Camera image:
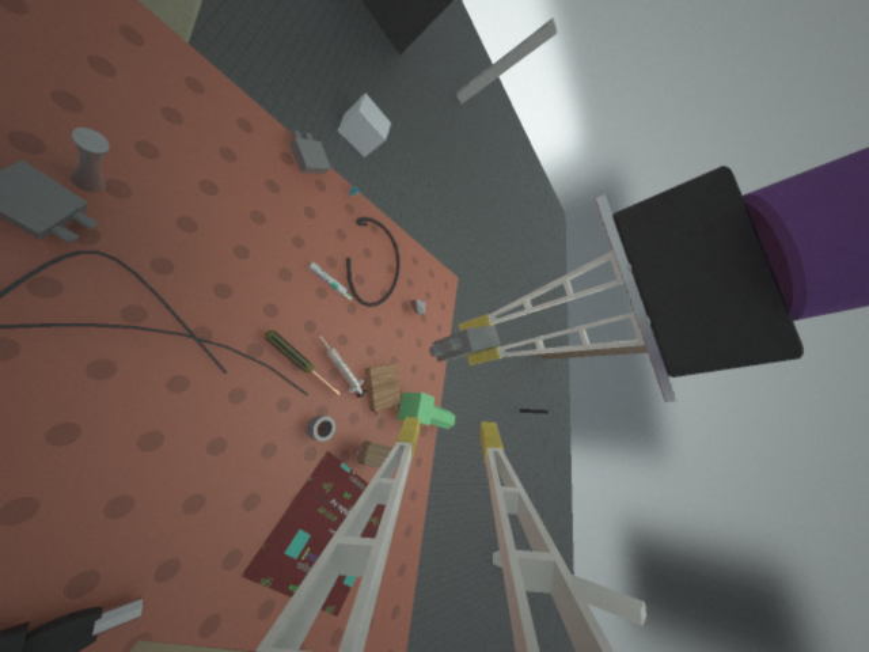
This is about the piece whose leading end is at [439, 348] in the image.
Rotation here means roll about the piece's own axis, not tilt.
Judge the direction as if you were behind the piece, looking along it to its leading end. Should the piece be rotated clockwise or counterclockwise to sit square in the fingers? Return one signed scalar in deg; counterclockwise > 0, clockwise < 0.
2
